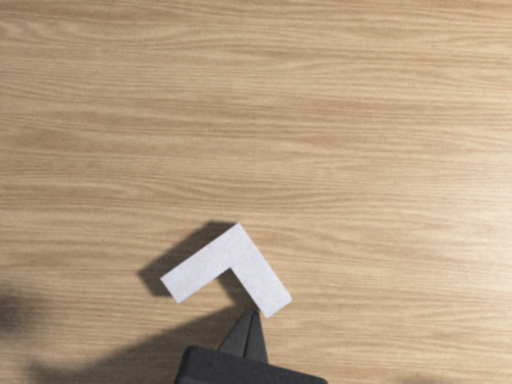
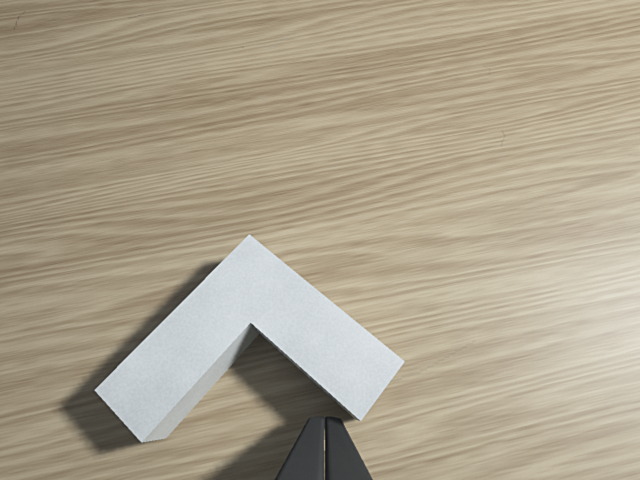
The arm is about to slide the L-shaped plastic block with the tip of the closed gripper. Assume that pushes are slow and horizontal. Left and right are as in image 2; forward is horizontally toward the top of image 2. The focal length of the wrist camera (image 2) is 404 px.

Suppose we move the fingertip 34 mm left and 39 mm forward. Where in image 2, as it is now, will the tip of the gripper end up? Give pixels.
(236, 312)

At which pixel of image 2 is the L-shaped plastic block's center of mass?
(255, 338)

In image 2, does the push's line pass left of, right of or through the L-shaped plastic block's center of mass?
Through it

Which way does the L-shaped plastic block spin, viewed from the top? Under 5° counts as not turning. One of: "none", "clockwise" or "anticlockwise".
none

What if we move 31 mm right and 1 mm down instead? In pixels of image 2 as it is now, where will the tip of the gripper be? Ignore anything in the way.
(412, 423)
